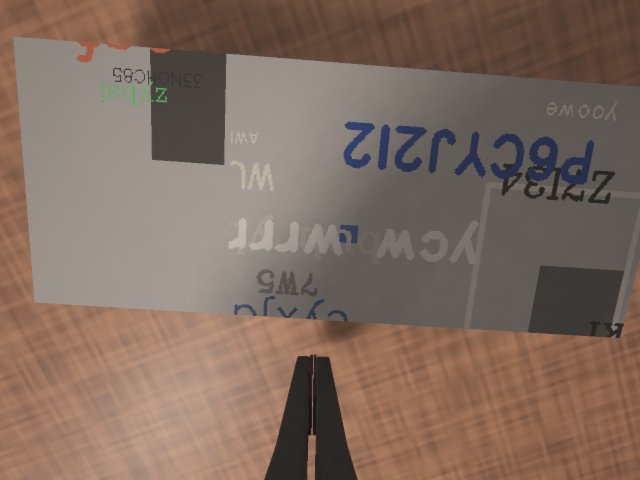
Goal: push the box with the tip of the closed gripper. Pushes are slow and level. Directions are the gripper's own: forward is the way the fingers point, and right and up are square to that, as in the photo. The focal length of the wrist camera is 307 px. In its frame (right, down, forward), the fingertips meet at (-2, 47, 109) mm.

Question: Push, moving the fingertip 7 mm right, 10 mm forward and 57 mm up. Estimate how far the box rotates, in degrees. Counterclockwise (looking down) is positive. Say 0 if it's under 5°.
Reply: 0
